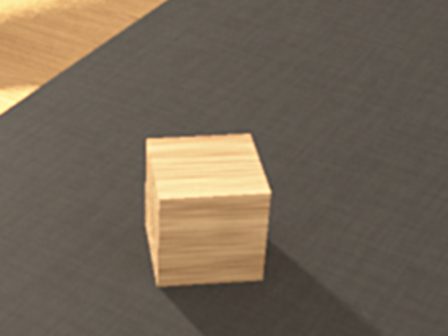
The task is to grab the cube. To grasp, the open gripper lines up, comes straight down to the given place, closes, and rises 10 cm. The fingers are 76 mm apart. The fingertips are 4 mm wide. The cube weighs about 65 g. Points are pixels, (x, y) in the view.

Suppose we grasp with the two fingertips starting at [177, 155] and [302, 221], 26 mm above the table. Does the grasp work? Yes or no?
No
